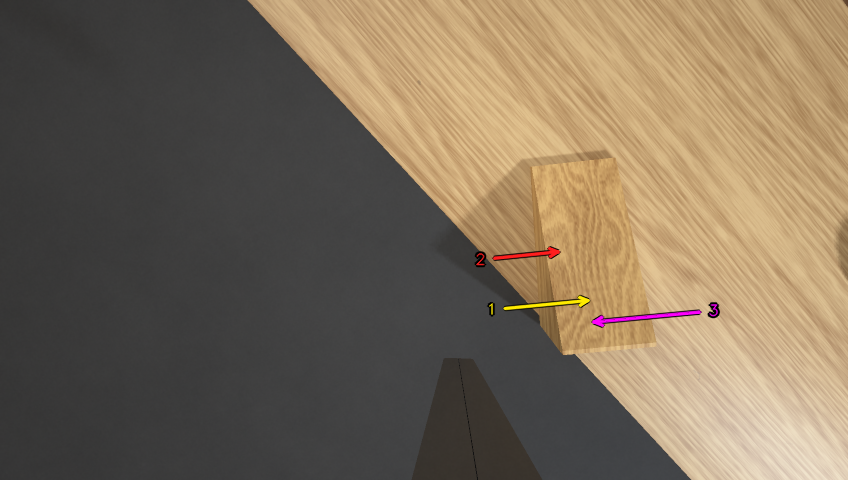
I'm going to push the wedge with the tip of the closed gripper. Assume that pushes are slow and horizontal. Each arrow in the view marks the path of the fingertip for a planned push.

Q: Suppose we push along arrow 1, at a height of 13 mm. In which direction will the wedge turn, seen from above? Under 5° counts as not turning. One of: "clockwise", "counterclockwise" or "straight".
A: counterclockwise
